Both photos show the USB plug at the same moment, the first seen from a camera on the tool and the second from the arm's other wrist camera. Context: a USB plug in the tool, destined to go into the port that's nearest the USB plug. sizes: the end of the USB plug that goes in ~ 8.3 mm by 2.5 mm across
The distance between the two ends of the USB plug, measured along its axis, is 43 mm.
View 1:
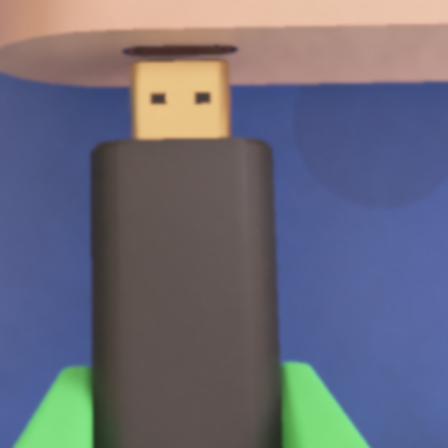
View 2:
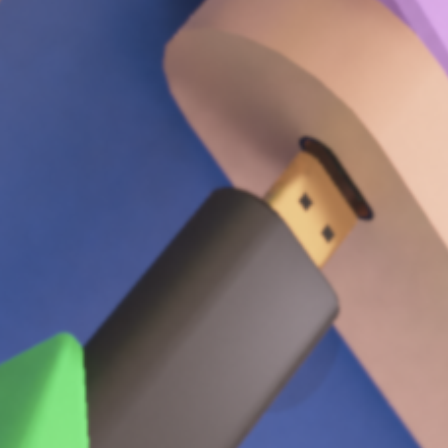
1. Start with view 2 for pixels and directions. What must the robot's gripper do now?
It's lined up and straight, so push it straight in.
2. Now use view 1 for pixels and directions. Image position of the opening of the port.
[180, 50]
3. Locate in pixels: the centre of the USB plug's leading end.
[179, 62]
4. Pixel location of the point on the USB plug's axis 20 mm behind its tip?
[184, 303]
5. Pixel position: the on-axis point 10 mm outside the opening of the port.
[182, 168]
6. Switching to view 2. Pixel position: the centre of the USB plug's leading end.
[329, 186]
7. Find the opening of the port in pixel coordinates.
[336, 178]
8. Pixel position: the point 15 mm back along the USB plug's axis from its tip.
[220, 323]
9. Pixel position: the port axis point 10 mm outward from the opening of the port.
[265, 267]
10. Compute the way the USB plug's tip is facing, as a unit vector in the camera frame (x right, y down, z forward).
[0.63, -0.67, 0.39]
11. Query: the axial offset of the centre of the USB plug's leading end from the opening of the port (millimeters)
1.0
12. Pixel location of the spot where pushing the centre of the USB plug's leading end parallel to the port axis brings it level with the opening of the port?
[336, 178]
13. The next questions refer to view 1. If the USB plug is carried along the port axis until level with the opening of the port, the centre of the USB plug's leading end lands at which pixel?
[179, 50]
